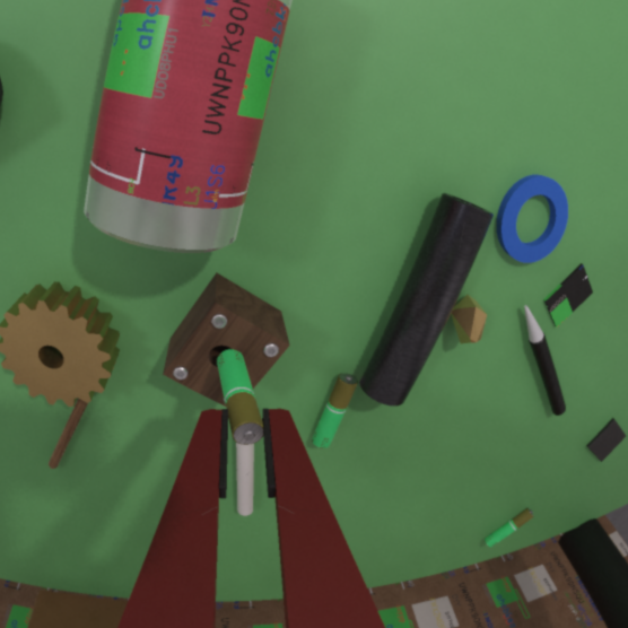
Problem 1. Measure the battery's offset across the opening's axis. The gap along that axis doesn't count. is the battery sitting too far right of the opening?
yes
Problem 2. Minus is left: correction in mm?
-3 mm
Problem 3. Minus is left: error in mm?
3 mm
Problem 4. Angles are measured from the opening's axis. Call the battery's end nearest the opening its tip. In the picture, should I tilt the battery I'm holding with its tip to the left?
No
